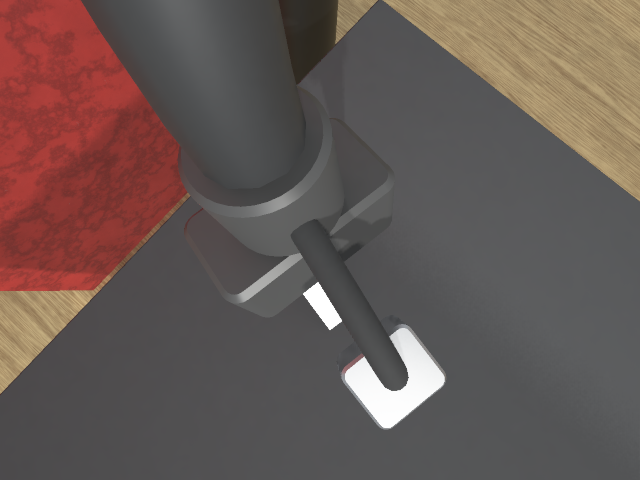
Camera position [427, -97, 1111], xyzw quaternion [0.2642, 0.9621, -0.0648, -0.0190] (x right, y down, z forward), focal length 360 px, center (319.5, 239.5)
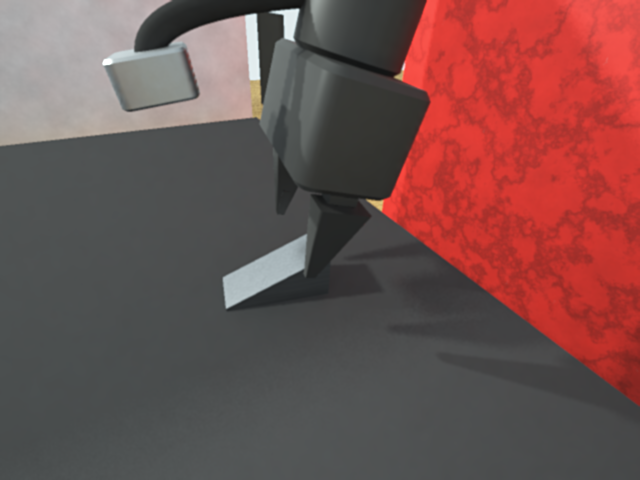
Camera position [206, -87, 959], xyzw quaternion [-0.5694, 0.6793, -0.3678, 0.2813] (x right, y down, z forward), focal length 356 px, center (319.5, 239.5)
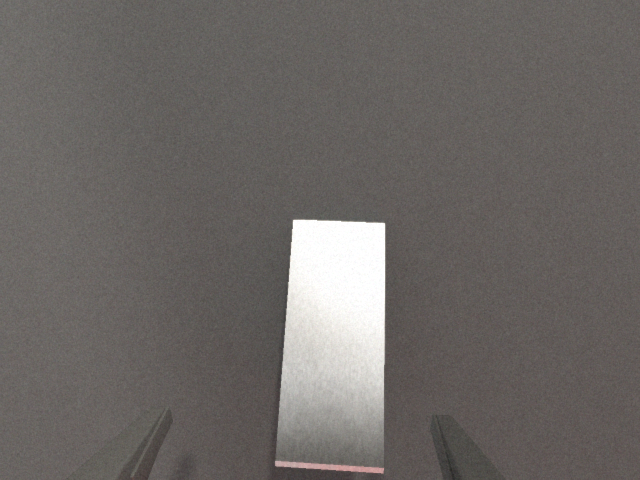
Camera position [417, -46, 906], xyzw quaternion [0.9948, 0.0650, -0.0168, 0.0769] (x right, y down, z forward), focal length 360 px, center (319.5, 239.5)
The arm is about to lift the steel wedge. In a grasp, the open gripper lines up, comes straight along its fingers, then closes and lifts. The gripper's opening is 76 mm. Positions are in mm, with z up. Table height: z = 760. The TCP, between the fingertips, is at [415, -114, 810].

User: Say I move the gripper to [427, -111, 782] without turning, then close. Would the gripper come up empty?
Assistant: No
